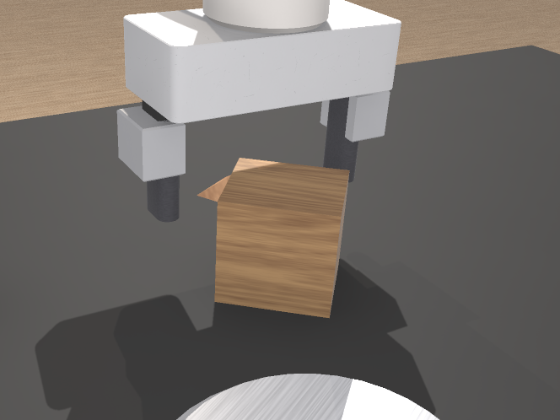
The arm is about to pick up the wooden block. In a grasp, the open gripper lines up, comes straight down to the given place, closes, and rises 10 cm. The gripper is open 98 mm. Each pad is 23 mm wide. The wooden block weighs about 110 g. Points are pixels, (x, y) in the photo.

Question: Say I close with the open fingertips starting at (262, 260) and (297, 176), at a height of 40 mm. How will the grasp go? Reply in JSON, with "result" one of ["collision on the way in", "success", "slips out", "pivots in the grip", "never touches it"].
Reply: {"result": "success"}
